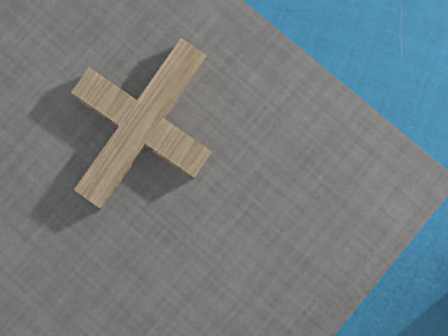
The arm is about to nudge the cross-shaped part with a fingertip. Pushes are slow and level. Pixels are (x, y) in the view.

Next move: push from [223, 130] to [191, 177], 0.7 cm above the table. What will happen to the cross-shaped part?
It slides, and turns clockwise by about 25° (seen from above).
